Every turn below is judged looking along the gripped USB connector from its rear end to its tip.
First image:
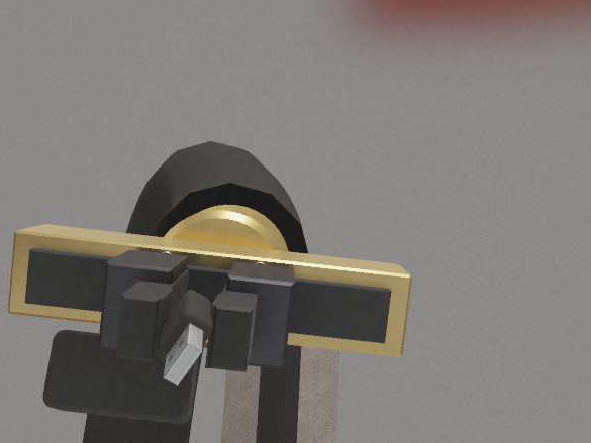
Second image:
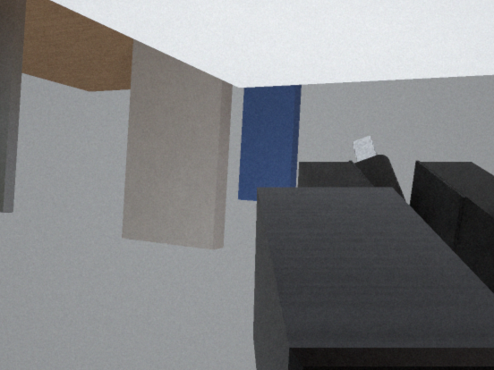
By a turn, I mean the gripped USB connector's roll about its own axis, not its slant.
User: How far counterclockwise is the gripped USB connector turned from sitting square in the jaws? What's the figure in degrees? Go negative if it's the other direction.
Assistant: 28
